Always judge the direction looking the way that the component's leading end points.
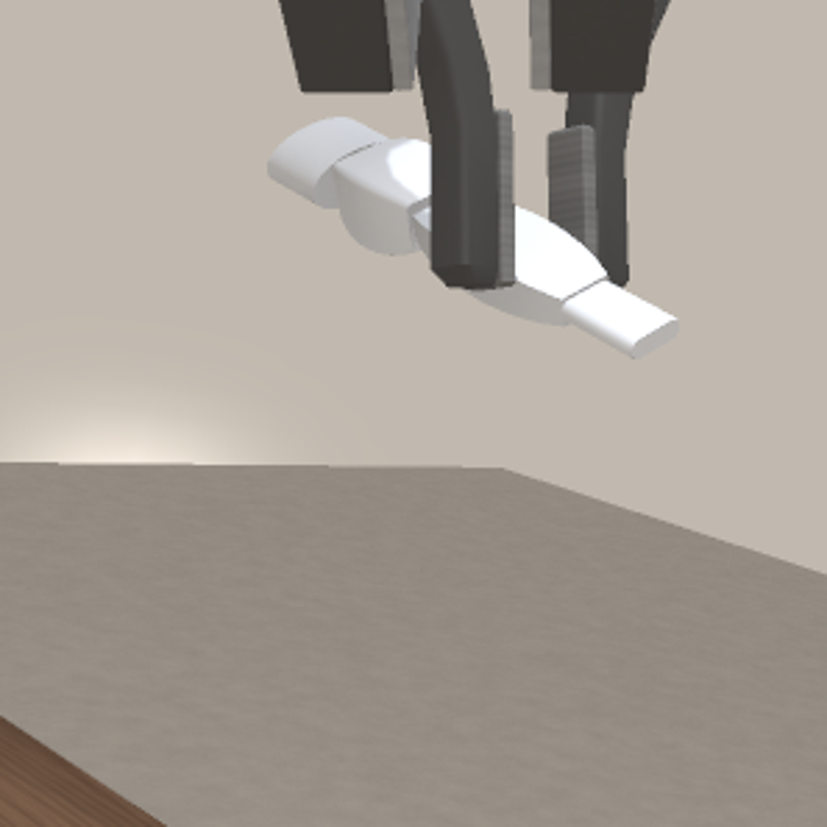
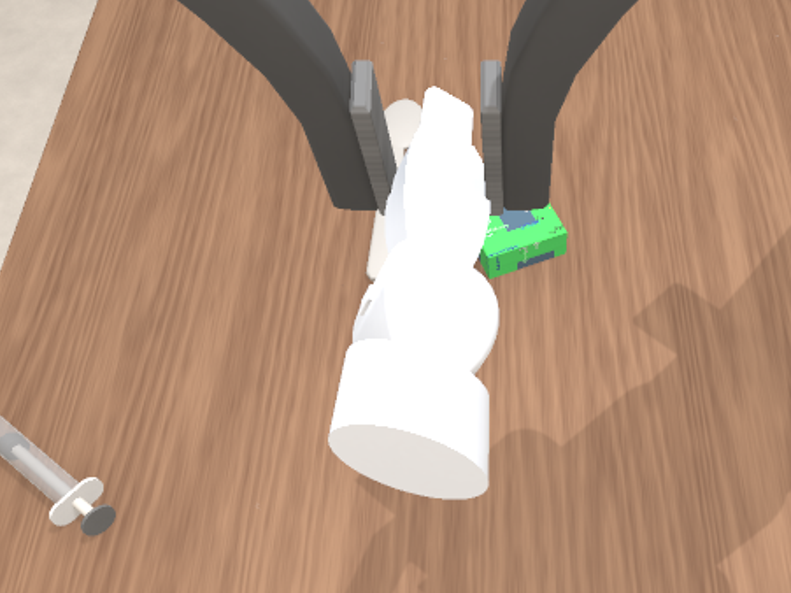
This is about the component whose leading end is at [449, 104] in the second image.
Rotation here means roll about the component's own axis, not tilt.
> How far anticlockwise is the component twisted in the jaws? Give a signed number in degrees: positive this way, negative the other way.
-30

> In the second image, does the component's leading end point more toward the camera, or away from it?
away
